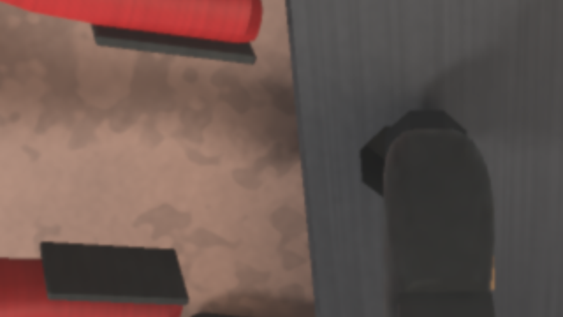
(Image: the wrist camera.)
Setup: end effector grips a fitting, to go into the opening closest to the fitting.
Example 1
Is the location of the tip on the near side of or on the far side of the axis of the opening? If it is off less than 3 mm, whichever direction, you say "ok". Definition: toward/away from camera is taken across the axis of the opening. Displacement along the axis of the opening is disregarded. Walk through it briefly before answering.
Tip at [425, 143], opening at [404, 163]
Gap along the axis ≈ 5.1 mm
Pushed straight in, it lands at [422, 121]
Its miss has a component of 40.6 px to the near side
Scale that way ≈ 7.32 px/mm
Offset = 40.6 / 7.32 = 5.5 mm
Answer: near side
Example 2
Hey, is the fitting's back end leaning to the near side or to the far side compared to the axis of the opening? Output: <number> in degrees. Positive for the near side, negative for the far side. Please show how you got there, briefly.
Tip at [425, 143]
20 mm back along its center line: [434, 250]
If it were straight, that would be at [436, 243]
The difference has a component of 6.7 px to the far side
At about 8.07 px/mm, that's 6.7 / 8.07 = 0.8 mm
Its back end leans asin(0.8 / 20) = 2° that way, so its tip points to the near side
Answer: -2
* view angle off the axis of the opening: 31°
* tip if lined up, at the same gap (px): [406, 186]
